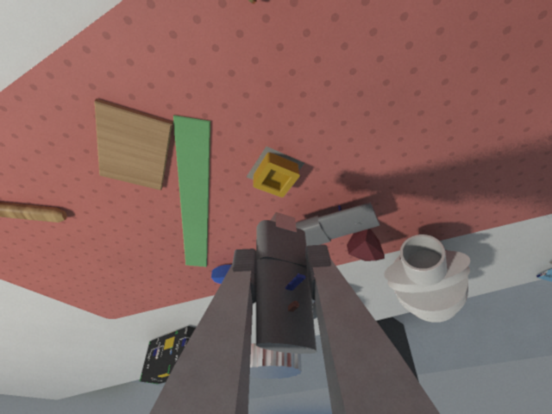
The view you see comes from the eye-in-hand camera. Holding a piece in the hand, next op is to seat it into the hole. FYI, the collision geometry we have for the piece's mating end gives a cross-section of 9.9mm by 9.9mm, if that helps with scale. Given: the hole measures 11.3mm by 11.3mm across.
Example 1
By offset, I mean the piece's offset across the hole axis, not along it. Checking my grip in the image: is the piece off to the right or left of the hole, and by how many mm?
Right, 1.2 mm
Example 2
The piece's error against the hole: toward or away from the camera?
Toward
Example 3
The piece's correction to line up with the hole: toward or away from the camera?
Away
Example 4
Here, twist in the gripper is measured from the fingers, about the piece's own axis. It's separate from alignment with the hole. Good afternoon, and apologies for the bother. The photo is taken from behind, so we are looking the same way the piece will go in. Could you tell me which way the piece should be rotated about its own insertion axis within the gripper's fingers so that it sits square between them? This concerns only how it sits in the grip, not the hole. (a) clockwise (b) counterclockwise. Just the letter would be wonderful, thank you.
b
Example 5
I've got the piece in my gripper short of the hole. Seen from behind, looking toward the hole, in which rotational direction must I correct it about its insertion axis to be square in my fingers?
Counter-clockwise
